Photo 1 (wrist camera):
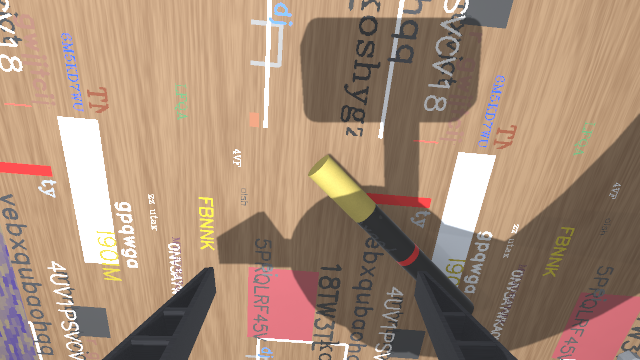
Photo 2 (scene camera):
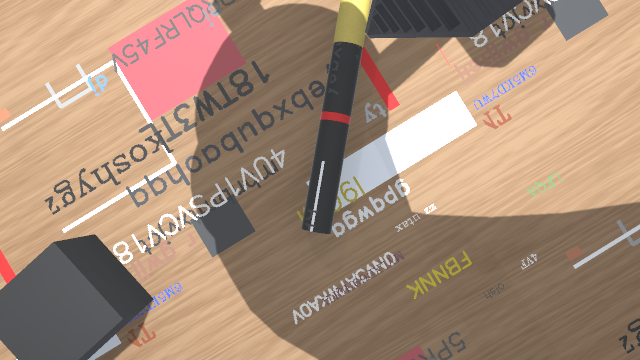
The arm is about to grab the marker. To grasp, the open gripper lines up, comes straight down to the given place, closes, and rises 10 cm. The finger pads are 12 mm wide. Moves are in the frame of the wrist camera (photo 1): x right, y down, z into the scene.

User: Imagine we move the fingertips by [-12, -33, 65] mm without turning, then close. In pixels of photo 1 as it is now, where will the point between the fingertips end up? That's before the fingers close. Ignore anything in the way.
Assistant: [296, 193]

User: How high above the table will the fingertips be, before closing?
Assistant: 4 mm

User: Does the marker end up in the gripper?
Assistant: No

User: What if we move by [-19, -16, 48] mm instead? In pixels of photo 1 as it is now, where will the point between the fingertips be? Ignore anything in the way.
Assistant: [281, 225]

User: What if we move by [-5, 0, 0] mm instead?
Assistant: [303, 281]
